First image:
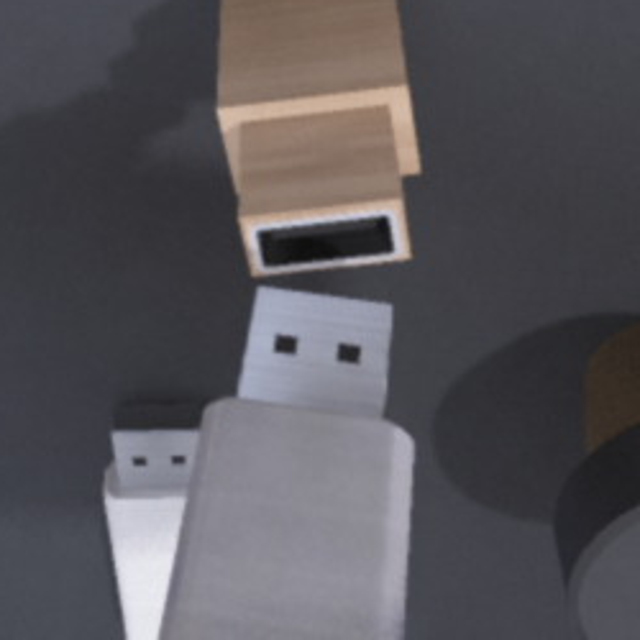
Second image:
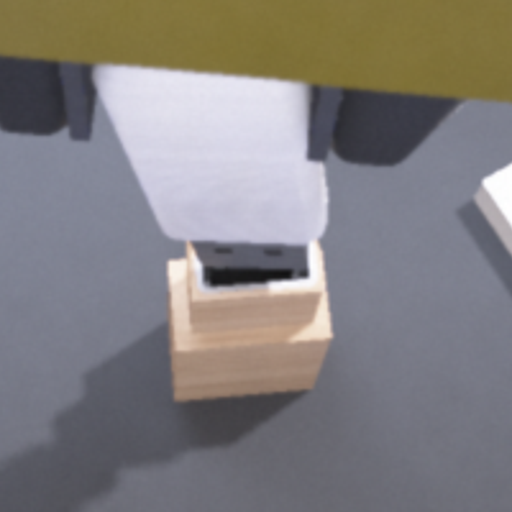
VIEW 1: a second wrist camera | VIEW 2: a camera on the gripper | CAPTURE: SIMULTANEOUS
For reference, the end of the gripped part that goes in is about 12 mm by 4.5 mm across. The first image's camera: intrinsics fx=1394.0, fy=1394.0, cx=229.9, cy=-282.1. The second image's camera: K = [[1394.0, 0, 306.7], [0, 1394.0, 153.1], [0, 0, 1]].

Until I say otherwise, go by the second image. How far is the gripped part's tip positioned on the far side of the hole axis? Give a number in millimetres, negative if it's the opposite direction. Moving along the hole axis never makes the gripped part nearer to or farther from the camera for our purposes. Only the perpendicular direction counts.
-0.8
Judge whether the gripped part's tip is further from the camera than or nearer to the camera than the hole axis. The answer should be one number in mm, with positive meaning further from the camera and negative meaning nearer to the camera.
-0.8
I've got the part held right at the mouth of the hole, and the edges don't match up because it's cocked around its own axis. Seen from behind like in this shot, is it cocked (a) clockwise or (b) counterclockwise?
a
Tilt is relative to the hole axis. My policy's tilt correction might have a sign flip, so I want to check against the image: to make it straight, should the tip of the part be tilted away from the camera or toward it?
The tip should be tilted toward the camera.
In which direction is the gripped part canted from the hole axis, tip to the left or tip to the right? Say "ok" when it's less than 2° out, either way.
Right
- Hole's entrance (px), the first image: [325, 241]
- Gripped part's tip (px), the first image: [323, 311]
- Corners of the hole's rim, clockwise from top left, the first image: [254, 229], [389, 214], [395, 253], [263, 268]
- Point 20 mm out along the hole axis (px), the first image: [336, 437]
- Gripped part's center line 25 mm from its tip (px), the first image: [286, 599]
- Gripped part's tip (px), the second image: [254, 248]
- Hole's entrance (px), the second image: [255, 264]
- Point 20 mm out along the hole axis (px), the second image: [267, 197]
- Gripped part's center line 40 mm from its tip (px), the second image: [209, 92]
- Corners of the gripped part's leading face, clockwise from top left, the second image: [202, 227], [311, 231], [308, 270], [198, 266]
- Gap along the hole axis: 7.1 mm
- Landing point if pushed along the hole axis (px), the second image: [251, 270]
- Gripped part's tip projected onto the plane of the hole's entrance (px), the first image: [320, 247]
